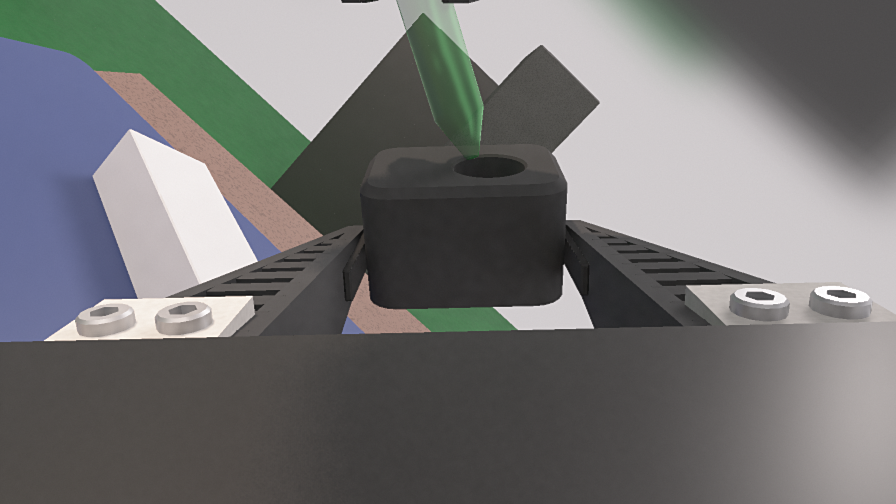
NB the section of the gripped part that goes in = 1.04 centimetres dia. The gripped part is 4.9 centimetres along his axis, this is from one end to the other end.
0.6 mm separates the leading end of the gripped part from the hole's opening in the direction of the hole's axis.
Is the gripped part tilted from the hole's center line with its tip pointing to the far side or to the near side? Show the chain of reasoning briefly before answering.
If it were straight, the gripped part would be seen about 73° from end-on
It's seen about 84° from end-on
Its back end leans 84 - 73 = 11° to the far side, so its tip points to the near side
Answer: Near side

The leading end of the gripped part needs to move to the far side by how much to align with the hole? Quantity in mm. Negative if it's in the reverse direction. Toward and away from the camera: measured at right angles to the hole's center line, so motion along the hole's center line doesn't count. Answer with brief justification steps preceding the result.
Tip at [472, 157], hole at [489, 165]
Gap along the axis ≈ 0.6 mm
Pushed straight in, it lands at [472, 160]
Its miss has a component of 5.0 px to the far side
Scale that way ≈ 1.51 px/mm
Offset = 5.0 / 1.51 = 3.3 mm
Answer: -3.3
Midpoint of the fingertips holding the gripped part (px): [409, 1]
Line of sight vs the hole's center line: 72°
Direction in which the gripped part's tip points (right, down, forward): [0.30, 0.92, 0.23]
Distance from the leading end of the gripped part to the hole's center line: 4.7 mm
